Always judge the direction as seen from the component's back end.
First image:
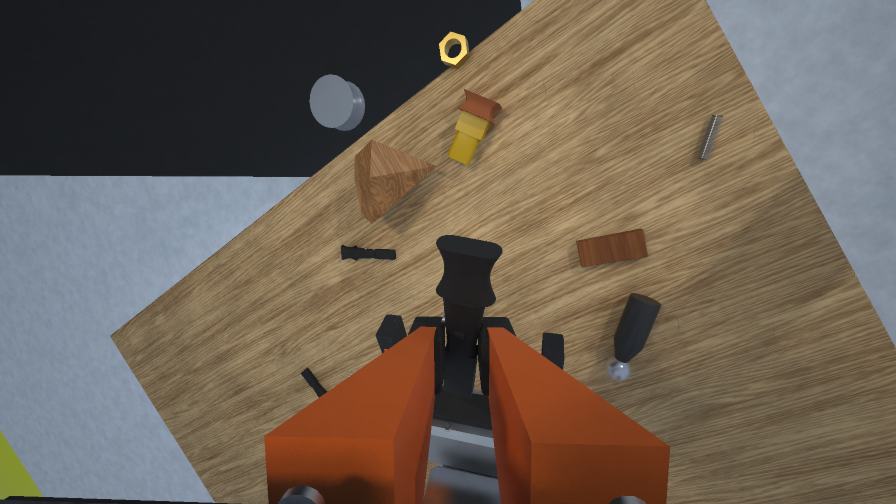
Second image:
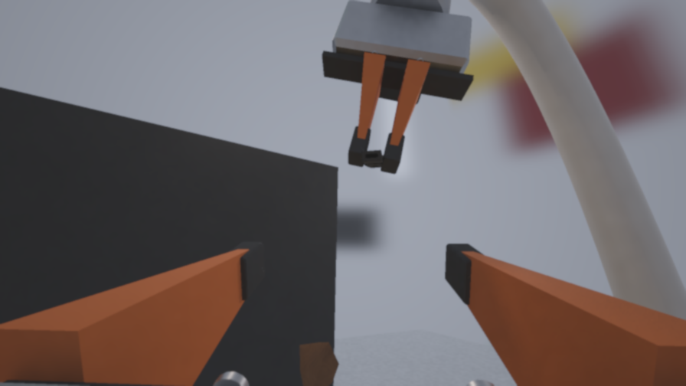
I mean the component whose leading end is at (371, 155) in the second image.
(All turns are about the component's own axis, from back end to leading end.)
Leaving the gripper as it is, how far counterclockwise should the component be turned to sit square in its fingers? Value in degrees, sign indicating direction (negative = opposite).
15
